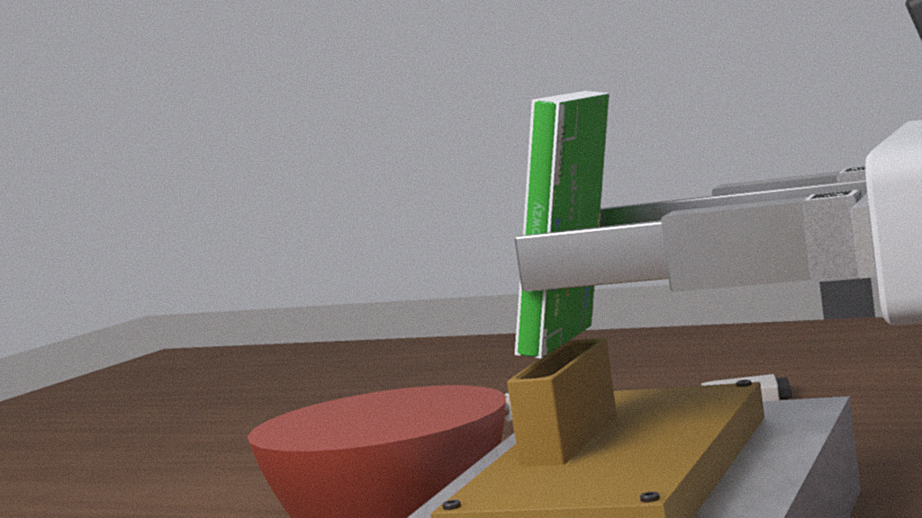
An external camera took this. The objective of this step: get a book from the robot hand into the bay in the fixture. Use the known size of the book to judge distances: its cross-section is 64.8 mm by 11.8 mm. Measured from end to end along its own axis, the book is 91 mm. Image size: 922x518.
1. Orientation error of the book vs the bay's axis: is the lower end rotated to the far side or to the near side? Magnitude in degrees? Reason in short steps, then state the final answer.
If it were straight, the book would be seen about 80° from end-on
It's seen about 77° from end-on
Its top leans 80 - 77 = 3° to the near side, so its lower end points to the far side
Answer: far side, 3 deg

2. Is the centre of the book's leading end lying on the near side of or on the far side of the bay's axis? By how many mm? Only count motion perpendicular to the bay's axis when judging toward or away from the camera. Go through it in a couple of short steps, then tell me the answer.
Lower end at (554, 339), bay at (559, 358)
Gap along the axis ≈ 4.3 mm
Pushed straight in, it lands at (556, 350)
Its miss has a component of 7.7 px to the far side
Scale that way ≈ 0.48 px/mm
Offset = 7.7 / 0.48 = 16.0 mm
Answer: far side, 16.0 mm

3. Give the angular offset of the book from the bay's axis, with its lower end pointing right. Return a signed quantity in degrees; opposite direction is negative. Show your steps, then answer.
Lower end at (554, 339)
50 mm back along its center line: (564, 207)
If it were straight, that would be at (536, 207)
The difference has a component of 27.6 px right
At about 2.71 px/mm, that's 27.6 / 2.71 = 10.2 mm
Its top leans asin(10.2 / 50) = 12° that way, so its lower end points left
Answer: -12

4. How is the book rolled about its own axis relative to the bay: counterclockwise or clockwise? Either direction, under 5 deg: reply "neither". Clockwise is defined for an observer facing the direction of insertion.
neither

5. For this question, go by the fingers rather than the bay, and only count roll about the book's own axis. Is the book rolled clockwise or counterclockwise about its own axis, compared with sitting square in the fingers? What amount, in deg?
clockwise, 1 deg

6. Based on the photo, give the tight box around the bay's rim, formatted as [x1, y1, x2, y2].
[518, 339, 596, 378]

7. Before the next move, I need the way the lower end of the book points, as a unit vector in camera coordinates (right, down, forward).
[-0.06, 0.98, 0.18]

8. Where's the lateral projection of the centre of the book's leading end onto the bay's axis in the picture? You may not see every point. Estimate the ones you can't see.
(557, 346)
